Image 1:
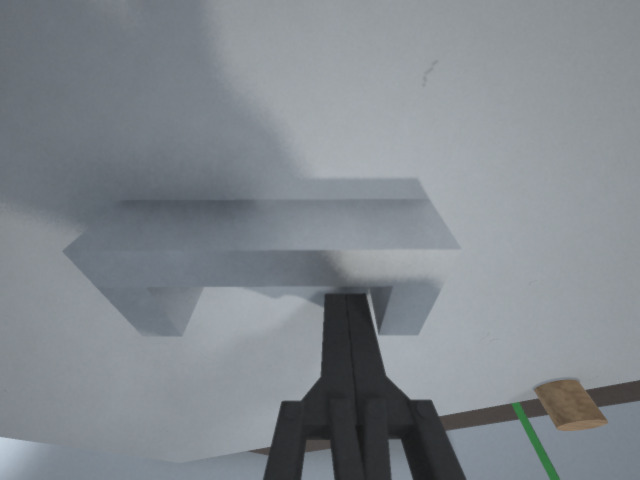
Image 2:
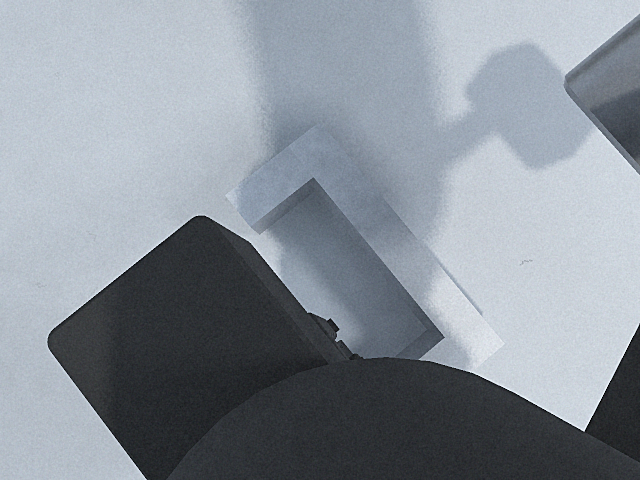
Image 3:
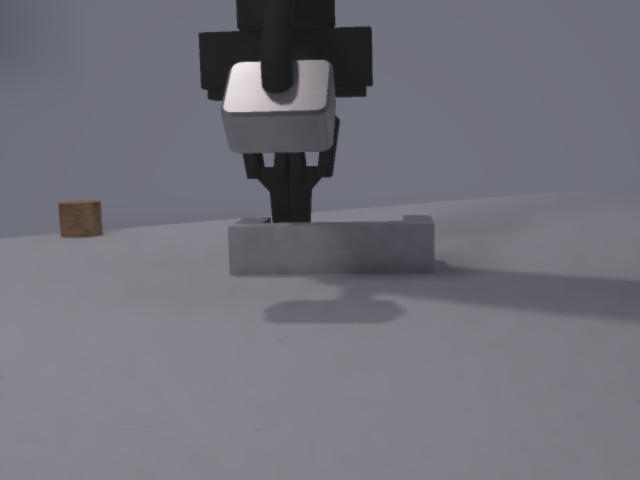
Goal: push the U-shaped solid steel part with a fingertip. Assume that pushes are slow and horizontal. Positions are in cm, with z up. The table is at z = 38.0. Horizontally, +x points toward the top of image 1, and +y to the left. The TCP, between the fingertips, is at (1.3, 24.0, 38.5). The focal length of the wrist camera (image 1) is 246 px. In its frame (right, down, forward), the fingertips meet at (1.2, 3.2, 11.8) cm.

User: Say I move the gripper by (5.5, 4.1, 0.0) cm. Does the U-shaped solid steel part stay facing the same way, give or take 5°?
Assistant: Yes.

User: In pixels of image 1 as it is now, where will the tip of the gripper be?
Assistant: (231, 209)
